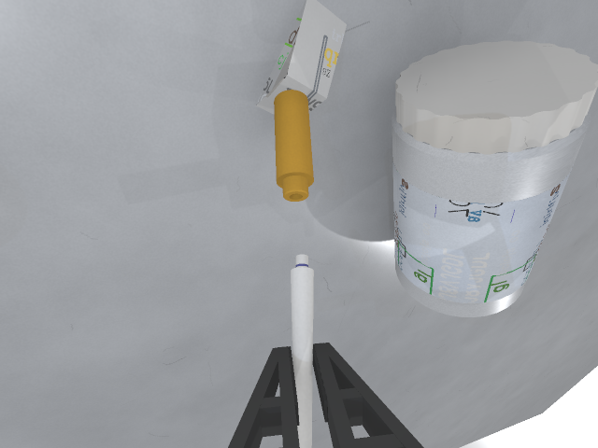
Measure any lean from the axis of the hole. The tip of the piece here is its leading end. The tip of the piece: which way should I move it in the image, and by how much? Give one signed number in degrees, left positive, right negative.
3°
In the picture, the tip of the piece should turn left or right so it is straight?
left
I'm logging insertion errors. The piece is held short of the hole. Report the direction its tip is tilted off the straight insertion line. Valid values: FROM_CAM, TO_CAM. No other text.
FROM_CAM
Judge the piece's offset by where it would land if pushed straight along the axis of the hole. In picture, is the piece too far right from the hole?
Yes
